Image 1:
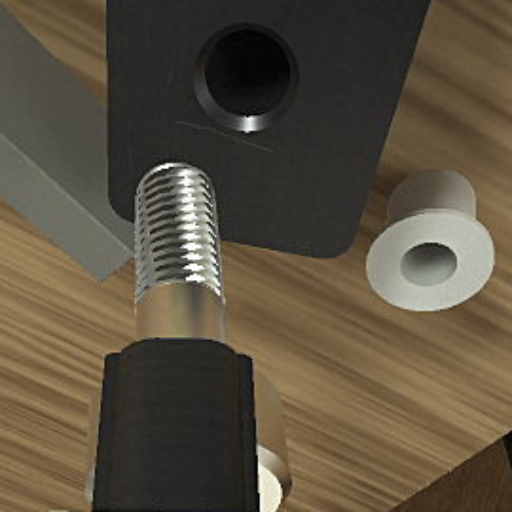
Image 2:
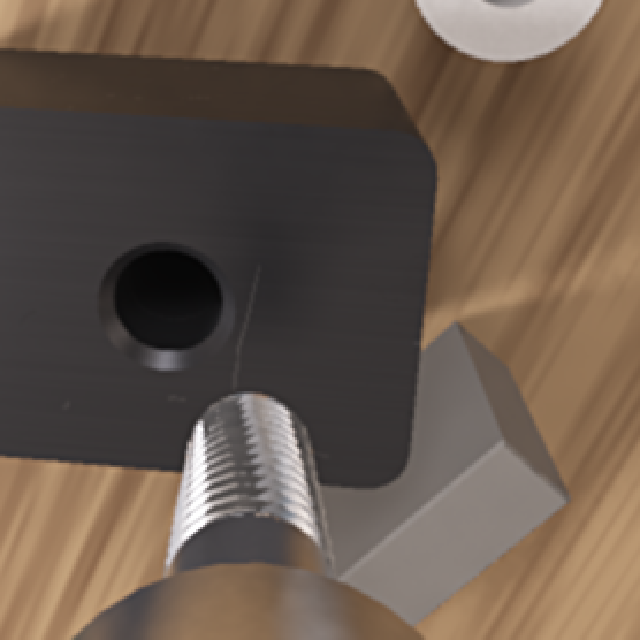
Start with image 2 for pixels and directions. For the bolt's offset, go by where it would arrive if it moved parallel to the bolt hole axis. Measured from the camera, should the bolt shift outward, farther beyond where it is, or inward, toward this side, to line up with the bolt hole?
Inward
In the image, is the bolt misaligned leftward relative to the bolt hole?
No
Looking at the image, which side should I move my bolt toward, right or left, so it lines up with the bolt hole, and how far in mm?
Left, 15.3 mm
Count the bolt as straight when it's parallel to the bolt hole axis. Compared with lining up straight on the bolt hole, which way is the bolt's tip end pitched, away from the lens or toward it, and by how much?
Away from the lens, 15°
